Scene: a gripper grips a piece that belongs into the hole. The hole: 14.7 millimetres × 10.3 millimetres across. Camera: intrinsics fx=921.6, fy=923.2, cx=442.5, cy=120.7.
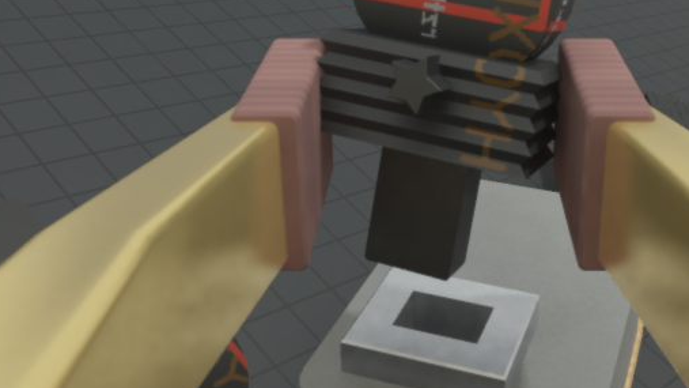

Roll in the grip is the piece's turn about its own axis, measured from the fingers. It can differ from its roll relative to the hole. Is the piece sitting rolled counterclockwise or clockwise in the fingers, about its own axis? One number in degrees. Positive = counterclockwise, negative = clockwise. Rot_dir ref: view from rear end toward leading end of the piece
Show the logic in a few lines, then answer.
Across its leading end, its midline runs from (376, 252) to (454, 273)
Square in the fingers, that would run from (374, 256) to (455, 269)
So it's rolled about 17° clockwise
So: -17

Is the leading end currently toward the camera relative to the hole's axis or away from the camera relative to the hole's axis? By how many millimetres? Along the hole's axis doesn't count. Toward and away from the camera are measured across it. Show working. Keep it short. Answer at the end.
Leading end at (415, 262), hole at (443, 316)
Gap along the axis ≈ 12.4 mm
Pushed straight in, it lands at (414, 326)
Its miss has a component of 10.5 px toward the camera
Scale that way ≈ 3.72 px/mm
Offset = 10.5 / 3.72 = 2.8 mm
So: toward, 2.8 mm

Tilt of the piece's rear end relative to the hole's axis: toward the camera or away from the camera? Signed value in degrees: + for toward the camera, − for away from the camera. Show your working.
If it were straight, the piece would be seen about 56° from end-on
It's seen about 72° from end-on
Its rear end leans 72 - 56 = 16° away from the camera, so its leading end points toward the camera
So: -16

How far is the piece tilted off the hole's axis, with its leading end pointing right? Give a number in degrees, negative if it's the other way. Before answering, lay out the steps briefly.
Leading end at (415, 262)
30 mm back along its center line: (447, 78)
If it were straight, that would be at (415, 88)
The difference has a component of 32.1 px right
At about 6.68 px/mm, that's 32.1 / 6.68 = 4.8 mm
Its rear end leans asin(4.8 / 30) = 9° that way, so its leading end points left
So: -9

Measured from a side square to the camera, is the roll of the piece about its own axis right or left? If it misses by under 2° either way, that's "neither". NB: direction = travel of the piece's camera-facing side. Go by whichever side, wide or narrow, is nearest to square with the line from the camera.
left

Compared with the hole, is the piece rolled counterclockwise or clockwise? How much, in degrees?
0°

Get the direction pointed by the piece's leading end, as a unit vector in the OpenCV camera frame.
[-0.17, 0.97, 0.16]

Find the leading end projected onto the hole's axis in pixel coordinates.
(445, 253)
